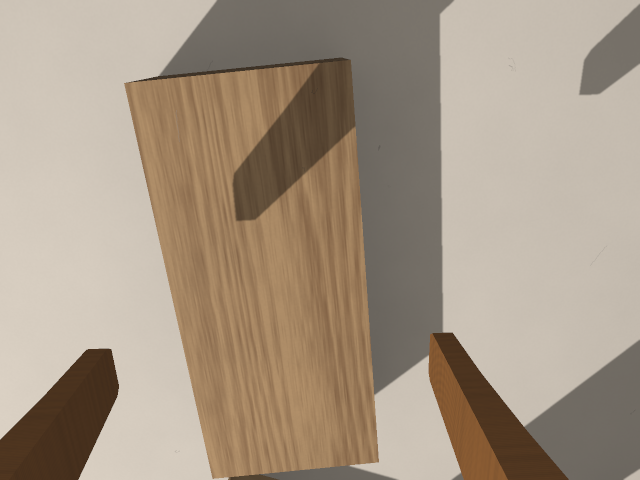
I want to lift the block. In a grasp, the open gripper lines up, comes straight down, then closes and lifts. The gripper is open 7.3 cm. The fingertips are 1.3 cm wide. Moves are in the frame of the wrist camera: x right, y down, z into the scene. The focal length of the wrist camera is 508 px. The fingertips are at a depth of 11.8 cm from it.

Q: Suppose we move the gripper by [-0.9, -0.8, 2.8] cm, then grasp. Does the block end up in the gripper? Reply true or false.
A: false

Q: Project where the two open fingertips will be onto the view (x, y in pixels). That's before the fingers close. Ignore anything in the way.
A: [121, 317] and [375, 305]

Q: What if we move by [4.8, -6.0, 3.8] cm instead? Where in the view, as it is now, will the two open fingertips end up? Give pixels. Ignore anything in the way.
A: [321, 140] and [557, 131]

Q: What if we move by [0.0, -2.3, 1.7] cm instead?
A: [140, 264] and [415, 252]

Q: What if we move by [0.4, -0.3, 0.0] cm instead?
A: [131, 356] and [445, 341]

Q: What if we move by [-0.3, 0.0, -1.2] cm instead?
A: [79, 382] and [429, 366]

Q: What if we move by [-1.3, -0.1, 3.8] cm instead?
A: [121, 333] and [359, 322]

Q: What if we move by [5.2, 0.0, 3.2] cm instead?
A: [335, 340] and [580, 328]
